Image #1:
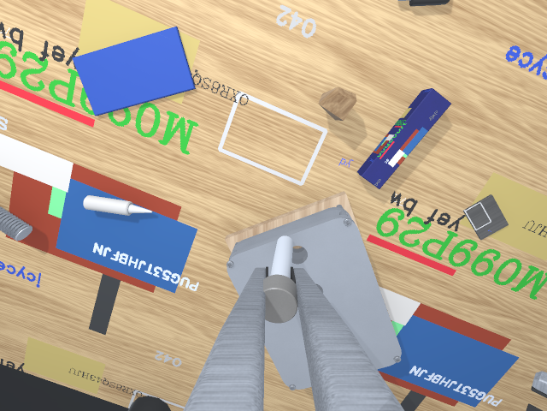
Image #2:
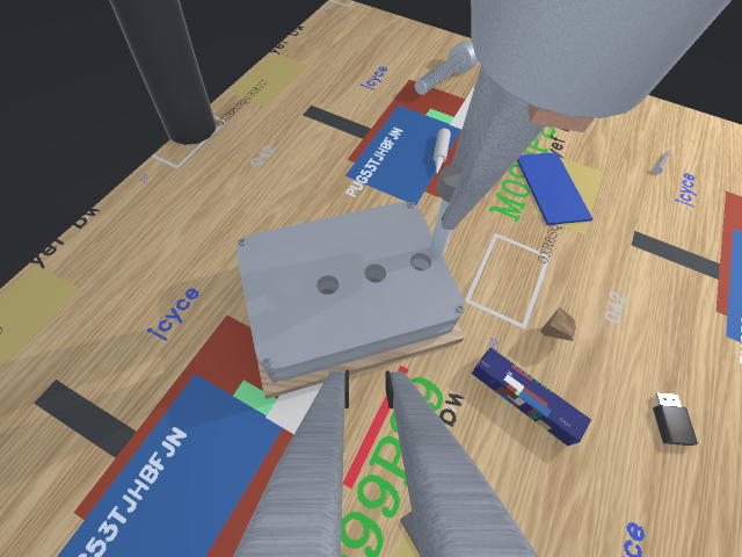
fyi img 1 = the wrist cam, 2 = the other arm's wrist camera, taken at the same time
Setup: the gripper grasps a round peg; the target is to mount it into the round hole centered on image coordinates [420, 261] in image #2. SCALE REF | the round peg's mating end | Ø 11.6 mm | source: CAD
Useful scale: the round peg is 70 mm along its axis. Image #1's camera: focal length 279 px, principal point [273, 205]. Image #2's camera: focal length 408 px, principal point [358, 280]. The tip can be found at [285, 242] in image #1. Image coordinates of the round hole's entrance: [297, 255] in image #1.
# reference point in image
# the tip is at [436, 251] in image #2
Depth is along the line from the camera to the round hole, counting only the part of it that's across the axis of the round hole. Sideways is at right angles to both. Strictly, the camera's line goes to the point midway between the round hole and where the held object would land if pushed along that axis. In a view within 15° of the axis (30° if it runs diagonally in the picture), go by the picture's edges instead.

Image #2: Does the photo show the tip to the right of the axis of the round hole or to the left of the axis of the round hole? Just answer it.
right
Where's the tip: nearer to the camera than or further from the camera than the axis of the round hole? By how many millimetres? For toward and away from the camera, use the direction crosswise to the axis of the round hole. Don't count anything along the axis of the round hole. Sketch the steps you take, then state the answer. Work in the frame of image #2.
Image #2: tip at [436, 251], round hole at [420, 261]
Image #1: tip at [285, 242], round hole at [297, 255]
Let g be the gap along the axis, d the offset away from image #2's camera, and s the offset to the right in image #2
s ≈ 8.2 mm
In image #2 it looks 10.5 mm out along the axis: 0.57 g + 0.82 d - 0.02 s = 10.5
In image #1 it looks -9.5 mm out along the axis: 0.46 g - 0.3 d - 0.84 s = -9.5
Solving: g = 1.9 mm, d = 11.7 mm
So: 11.7 mm further
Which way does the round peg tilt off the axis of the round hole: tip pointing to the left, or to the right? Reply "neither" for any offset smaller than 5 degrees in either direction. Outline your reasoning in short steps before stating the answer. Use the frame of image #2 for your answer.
Tip at [436, 251]
50 mm back along its center line: [451, 200]
If it were straight, that would be at [453, 204]
The difference has a component of 3.3 px to the left
At about 1.67 px/mm, that's 3.3 / 1.67 = 2.0 mm
Its tail end leans asin(2.0 / 50) = 2° that way, so its tip points to the right
So: neither
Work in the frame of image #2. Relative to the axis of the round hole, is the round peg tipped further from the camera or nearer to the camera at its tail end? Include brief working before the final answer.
Tip at [436, 251]
50 mm back along its center line: [451, 200]
If it were straight, that would be at [453, 204]
The difference has a component of 2.6 px further from the camera
At about 1.24 px/mm, that's 2.6 / 1.24 = 2.1 mm
Its tail end leans asin(2.1 / 50) = 2° that way, so its tip points nearer to the camera
So: further
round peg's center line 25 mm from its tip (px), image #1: [282, 259]
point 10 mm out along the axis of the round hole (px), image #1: [298, 261]
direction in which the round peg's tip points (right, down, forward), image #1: [0.10, -0.32, 0.94]
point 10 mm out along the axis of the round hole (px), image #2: [423, 253]
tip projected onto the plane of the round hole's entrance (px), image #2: [436, 252]
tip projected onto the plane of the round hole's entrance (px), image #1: [285, 241]
